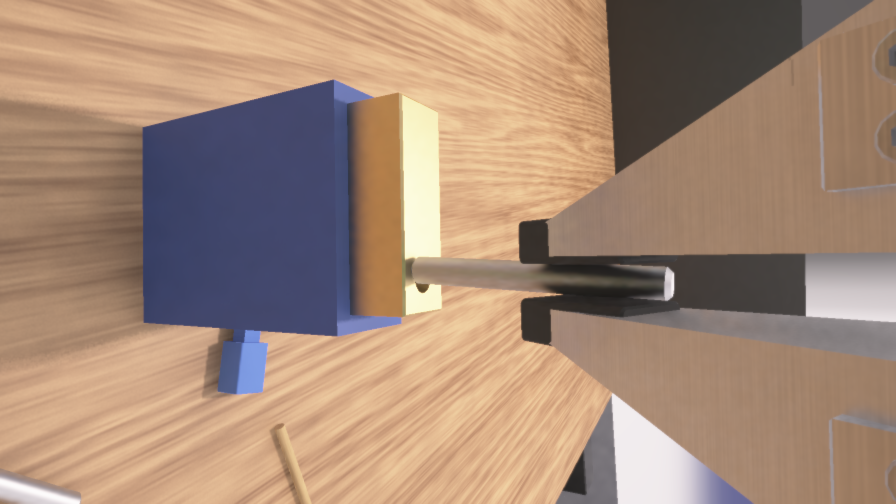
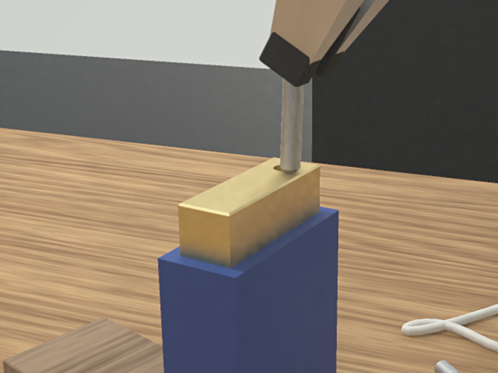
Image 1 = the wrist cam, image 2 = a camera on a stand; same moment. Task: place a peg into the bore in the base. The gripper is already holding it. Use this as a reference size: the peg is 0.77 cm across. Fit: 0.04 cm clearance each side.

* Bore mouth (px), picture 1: [422, 278]
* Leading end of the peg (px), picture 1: [416, 269]
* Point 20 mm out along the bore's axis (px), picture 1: [485, 278]
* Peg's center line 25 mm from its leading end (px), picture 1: [497, 274]
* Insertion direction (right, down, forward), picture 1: [-0.87, 0.03, 0.49]
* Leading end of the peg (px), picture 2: [290, 170]
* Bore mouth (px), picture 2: [284, 167]
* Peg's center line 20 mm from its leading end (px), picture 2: [292, 117]
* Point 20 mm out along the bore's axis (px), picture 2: [284, 116]
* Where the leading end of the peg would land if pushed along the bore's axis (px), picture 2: [290, 171]
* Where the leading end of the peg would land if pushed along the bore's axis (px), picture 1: [415, 269]
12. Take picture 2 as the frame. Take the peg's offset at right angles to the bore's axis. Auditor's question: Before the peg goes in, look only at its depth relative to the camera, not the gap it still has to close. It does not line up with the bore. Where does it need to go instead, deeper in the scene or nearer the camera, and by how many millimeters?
Deeper in the scene, 4.3 mm
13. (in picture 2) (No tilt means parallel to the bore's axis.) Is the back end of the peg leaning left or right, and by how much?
Right, 2°
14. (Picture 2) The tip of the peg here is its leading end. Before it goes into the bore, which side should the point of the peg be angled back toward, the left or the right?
It should be angled back toward the right.
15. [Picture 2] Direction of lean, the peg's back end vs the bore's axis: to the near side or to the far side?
Far side
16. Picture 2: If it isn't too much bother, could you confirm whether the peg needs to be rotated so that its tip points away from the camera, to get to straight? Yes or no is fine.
Yes
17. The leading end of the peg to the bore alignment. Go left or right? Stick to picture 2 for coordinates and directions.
Left
